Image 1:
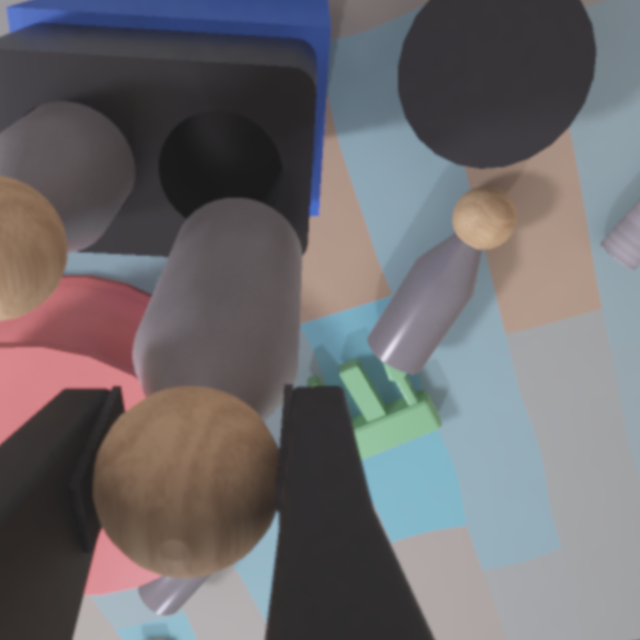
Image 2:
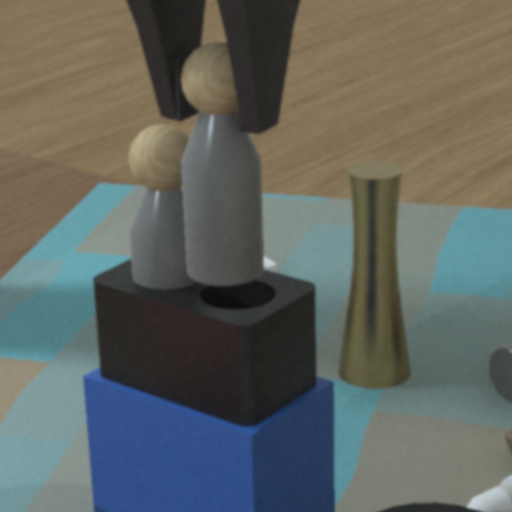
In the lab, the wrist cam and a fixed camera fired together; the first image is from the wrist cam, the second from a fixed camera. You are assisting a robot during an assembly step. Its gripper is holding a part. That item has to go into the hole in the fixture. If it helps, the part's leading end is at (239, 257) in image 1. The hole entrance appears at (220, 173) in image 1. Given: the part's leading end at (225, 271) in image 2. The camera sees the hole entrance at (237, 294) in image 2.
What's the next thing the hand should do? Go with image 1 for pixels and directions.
Move the part 7.4 mm to the left and 9.4 mm nearer to the camera. Then guide it straight in.
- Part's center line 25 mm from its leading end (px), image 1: (223, 328)
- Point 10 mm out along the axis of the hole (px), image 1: (214, 191)
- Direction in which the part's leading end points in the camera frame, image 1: [0.00, -0.50, 0.87]
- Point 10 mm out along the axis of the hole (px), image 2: (236, 263)
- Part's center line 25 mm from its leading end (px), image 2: (222, 190)
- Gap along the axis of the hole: 12.6 mm
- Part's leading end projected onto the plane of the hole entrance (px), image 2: (227, 310)
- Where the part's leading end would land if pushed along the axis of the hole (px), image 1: (245, 230)
